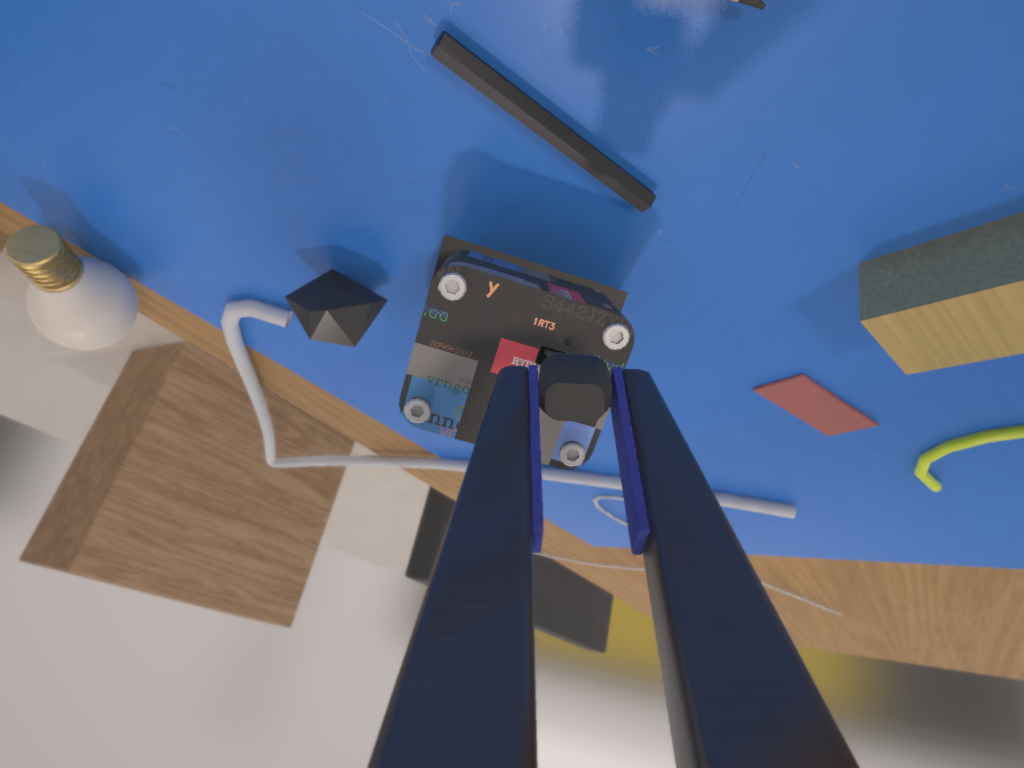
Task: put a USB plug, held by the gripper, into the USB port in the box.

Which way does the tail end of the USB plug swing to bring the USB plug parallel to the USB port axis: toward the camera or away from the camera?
Away
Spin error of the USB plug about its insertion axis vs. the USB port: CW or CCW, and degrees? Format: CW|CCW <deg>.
CCW 16
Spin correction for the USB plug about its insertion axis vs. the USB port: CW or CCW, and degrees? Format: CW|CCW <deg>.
CW 16
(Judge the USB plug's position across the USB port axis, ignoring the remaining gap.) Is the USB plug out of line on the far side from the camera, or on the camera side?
On the camera side, 4.0 mm.
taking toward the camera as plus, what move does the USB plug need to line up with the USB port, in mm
-4.0 mm
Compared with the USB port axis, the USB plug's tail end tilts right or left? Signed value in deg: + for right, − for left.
-4
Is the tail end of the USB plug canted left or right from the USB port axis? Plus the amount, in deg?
Left, 4°
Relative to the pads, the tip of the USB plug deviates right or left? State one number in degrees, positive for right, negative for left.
6
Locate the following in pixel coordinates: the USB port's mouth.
x=561, y=360
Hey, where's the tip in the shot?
x=573, y=362
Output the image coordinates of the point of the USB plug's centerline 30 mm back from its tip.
x=574, y=402
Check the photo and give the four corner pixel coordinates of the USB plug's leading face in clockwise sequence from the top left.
x=547, y=351, x=599, y=354, x=598, y=373, x=546, y=370
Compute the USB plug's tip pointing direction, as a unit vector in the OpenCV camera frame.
[0.08, -0.27, 0.96]
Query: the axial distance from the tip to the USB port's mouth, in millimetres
17.7 mm
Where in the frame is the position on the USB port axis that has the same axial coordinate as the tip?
x=567, y=381
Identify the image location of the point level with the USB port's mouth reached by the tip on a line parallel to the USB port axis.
x=565, y=343
